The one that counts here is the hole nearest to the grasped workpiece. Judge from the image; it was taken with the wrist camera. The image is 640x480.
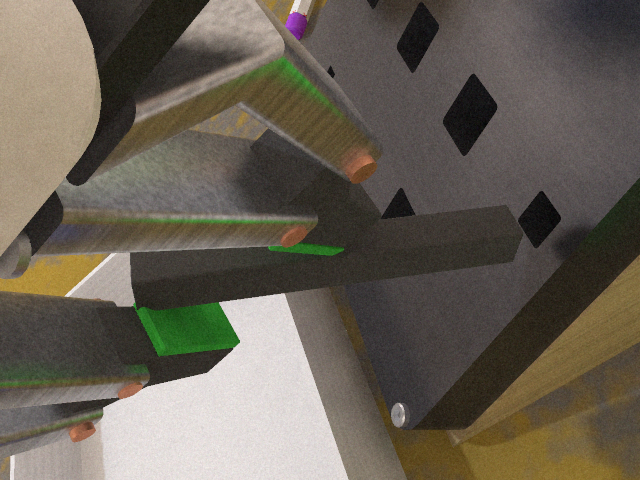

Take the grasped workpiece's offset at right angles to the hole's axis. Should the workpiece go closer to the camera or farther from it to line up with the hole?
Farther
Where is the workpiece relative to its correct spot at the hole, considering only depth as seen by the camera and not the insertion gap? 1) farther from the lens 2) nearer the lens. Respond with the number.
2
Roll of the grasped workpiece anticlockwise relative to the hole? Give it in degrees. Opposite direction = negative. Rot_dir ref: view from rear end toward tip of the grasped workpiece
0
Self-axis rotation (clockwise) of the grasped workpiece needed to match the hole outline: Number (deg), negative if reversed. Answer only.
0
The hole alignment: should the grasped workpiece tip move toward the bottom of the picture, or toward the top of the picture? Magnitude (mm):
4.0 mm up
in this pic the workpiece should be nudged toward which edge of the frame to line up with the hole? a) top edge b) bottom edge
a
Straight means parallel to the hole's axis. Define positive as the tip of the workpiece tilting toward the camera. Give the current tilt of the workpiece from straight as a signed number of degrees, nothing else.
14
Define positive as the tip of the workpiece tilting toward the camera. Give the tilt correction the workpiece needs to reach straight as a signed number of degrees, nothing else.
-14
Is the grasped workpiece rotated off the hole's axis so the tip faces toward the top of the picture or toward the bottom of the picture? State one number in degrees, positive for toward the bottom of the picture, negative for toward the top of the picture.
-16
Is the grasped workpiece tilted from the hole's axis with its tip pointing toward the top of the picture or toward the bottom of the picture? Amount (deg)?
16° up
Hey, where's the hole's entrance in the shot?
(538, 219)
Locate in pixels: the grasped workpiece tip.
(509, 233)
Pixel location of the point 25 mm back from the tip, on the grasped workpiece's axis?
(395, 247)
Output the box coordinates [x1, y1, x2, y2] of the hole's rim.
[516, 189, 562, 250]
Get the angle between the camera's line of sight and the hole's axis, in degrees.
46
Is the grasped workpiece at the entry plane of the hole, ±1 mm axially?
no
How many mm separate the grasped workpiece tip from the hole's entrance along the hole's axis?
9.3 mm
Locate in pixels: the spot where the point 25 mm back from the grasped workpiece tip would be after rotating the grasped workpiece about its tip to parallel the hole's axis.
(411, 216)
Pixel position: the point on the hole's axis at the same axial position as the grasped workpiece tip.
(506, 213)
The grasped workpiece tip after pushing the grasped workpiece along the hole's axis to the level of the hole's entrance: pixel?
(542, 238)
